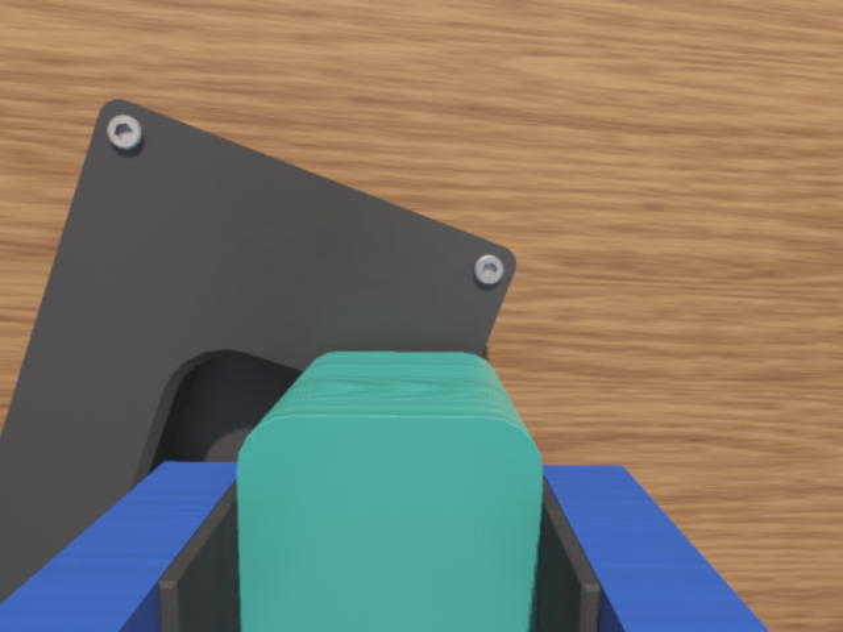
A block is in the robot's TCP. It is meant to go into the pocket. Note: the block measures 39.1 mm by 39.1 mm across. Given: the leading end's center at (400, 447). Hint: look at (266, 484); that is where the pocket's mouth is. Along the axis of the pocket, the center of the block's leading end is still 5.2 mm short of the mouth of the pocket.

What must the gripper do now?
Tilt the block's rear end 7° right and 2° to the far side, pivoting on its leading end. Turn it 20° clockwise, as seen from its rear end. Move the block 27 mm left and 10 mm to the far side. Then guide it straight in.
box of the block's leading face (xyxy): [301, 350, 500, 541]
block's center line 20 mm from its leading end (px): (396, 487)
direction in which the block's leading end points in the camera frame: [0.00, -0.12, 0.99]
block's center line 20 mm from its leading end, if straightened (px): (411, 491)
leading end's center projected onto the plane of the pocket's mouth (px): (398, 438)
